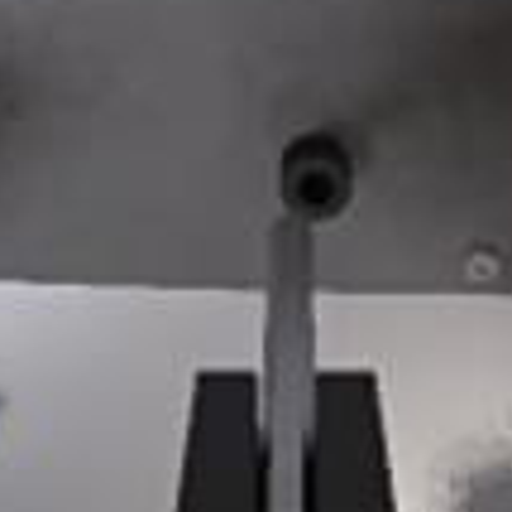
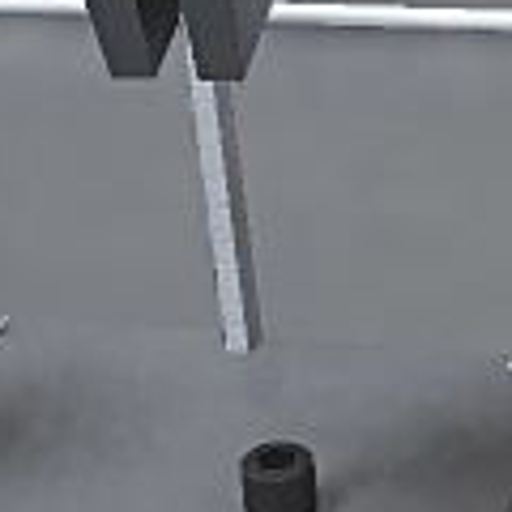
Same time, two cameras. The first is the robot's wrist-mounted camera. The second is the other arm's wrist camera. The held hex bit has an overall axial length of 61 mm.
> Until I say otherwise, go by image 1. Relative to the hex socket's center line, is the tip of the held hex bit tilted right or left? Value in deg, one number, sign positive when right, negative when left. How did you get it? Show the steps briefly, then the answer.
Tip at [291, 229]
50 mm back along its center line: [286, 504]
If it were straight, that would be at [300, 501]
The difference has a component of 14.0 px left
At about 12.12 px/mm, that's 14.0 / 12.12 = 1.2 mm
Its back end leans asin(1.2 / 50) = 1° that way, so its tip points right
Answer: 1
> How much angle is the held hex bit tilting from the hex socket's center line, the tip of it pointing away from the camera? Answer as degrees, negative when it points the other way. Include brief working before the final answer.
If it were straight, the held hex bit would be seen about 27° from end-on
It's seen about 27° from end-on
Its back end leans 27 - 27 = 0°
Answer: 0
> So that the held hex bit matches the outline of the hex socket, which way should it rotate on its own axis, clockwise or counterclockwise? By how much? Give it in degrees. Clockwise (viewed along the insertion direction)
Can't tell exactly from this view: somewhere between 19° clockwise and 12° counterclockwise. I'd look again from closer, or from another side.
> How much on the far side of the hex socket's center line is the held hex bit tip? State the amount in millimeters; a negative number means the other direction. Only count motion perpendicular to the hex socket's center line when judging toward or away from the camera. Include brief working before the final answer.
Image 1: tip at [291, 229], hex socket at [316, 189]
Image 2: tip at [243, 344], hex socket at [276, 459]
Let g be the gap along the axis, d the offset away from image 1's camera, and s the offset to the right in image 1
s ≈ -3.2 mm
In image 1 it looks 4.2 mm out along the axis: 0.42 g + 0.91 d + 0.02 s = 4.2
In image 2 it looks 14.0 mm out along the axis: 0.85 g - 0.51 d - 0.14 s = 14.0
Solving: g = 14.7 mm, d = -2.1 mm
Answer: -2.1
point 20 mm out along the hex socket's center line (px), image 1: [321, 266]
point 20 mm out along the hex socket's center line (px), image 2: [261, 315]
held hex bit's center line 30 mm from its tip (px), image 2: [212, 114]
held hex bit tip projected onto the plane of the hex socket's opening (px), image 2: [254, 449]
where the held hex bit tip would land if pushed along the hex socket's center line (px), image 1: [289, 175]
